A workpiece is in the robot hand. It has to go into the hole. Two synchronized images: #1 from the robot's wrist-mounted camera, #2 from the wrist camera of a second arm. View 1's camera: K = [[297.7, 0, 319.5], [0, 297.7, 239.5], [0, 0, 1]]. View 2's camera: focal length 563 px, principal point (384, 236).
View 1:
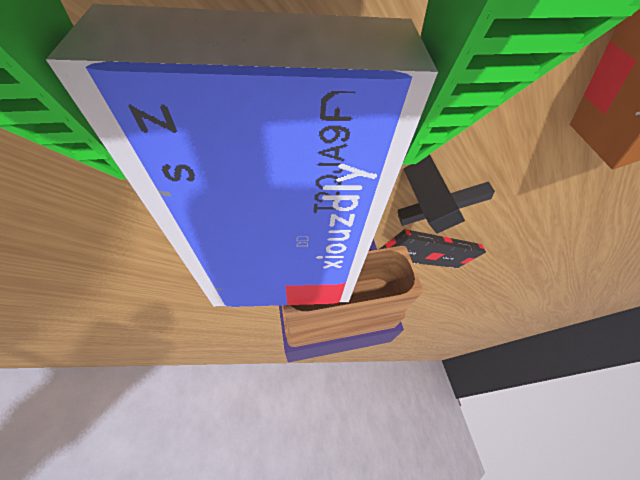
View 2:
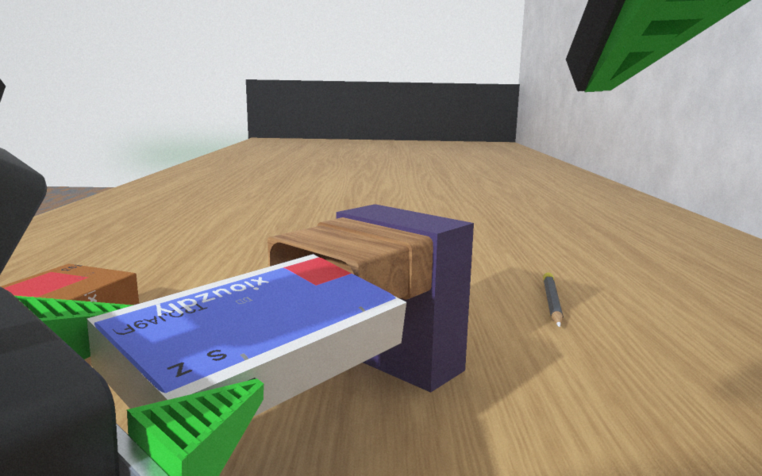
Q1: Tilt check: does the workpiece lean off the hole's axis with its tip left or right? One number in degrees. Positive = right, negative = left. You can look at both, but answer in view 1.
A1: -1
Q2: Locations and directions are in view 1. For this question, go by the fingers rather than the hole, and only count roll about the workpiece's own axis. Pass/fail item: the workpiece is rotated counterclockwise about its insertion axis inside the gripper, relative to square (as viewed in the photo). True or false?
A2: False
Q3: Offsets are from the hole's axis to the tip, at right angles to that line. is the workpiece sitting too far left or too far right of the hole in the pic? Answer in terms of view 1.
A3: too far left
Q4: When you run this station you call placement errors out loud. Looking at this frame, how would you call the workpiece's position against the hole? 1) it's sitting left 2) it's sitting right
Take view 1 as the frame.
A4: 1
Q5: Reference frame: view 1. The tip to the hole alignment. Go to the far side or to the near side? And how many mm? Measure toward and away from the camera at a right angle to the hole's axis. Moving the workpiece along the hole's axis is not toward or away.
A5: far side, 5.6 mm
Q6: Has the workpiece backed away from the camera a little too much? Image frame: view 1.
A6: No
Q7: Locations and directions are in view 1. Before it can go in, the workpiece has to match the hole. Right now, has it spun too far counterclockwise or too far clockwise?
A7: clockwise
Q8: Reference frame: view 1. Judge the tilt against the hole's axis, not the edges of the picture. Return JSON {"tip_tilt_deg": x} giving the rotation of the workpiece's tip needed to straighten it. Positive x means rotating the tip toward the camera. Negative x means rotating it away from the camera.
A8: {"tip_tilt_deg": -2}
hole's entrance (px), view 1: (350, 279)
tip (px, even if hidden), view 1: (283, 283)
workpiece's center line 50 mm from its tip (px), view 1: (277, 224)
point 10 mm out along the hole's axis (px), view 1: (352, 270)
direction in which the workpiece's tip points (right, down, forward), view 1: [-0.06, 0.54, 0.84]
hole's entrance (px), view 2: (309, 274)
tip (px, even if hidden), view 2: (353, 295)
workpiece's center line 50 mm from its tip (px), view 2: (268, 327)
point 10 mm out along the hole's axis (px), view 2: (294, 278)
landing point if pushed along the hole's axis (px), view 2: (355, 294)
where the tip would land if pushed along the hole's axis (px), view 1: (283, 284)
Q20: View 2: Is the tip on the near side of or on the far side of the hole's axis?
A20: near side
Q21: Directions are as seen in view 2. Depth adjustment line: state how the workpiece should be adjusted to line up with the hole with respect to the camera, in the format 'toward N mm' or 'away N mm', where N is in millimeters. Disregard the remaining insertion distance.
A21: away 28.6 mm
